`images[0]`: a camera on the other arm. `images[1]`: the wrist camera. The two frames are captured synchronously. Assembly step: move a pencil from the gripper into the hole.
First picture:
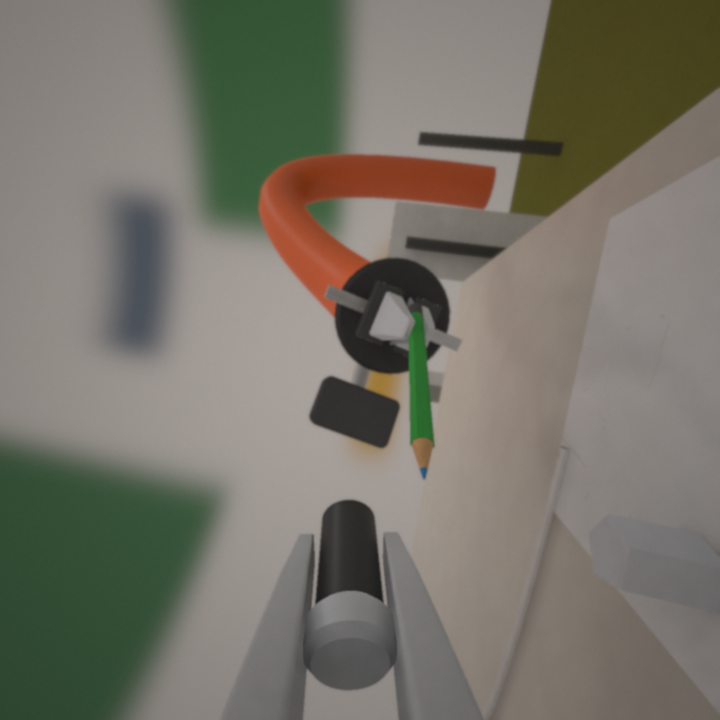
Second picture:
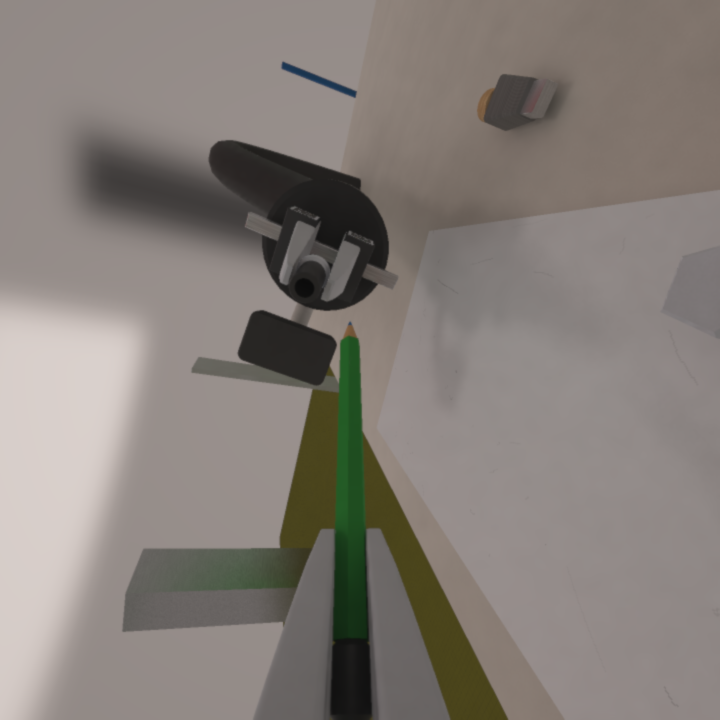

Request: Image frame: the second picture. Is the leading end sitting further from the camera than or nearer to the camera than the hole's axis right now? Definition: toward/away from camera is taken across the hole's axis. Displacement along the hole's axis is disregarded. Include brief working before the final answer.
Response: The second picture: leading end at (350, 322), hole at (304, 288)
The first picture: leading end at (424, 478), hole at (348, 519)
Let g be the gap along the axis, d the offset away from the second picture's camera, and s the offset to the right in the second picture
s ≈ 20.9 mm
In the second picture it looks 2.4 mm out along the axis: 0.31 g + 0.93 d - 0.22 s = 2.4
In the first picture it looks 10.0 mm out along the axis: 0.69 g + 0.72 d - 0.06 s = 10.0
Solving: g = 13.0 mm, d = 3.2 mm
Answer: further

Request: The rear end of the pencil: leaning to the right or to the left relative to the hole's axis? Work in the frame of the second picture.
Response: right

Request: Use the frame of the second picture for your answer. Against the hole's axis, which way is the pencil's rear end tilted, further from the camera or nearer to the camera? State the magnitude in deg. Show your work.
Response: Leading end at (350, 322)
50 mm back along its center line: (350, 432)
If it were straight, that would be at (343, 391)
The difference has a component of 42.5 px further from the camera
At about 3.11 px/mm, that's 42.5 / 3.11 = 13.7 mm
Its rear end leans asin(13.7 / 50) = 16° that way, so its leading end points nearer to the camera
Answer: further, 16°

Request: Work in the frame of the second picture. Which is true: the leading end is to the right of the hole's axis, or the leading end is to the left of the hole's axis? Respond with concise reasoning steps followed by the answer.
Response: Leading end at (350, 322), hole at (304, 288)
Gap along the axis ≈ 12.6 mm
Pushed straight in, it lands at (351, 311)
Its miss has a component of 51.4 px to the right
Scale that way ≈ 2.46 px/mm
Offset = 51.4 / 2.46 = 20.9 mm
Answer: right

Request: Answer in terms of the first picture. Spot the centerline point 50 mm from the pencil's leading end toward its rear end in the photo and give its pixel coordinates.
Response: (418, 372)

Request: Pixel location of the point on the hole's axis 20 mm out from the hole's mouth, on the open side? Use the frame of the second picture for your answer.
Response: (295, 303)

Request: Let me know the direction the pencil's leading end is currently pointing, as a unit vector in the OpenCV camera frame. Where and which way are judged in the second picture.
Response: [-0.01, -0.70, 0.72]

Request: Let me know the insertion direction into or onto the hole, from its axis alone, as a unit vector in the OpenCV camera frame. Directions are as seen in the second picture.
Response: [0.02, -0.45, 0.89]

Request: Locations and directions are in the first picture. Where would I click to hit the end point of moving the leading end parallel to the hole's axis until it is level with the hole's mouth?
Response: (435, 512)
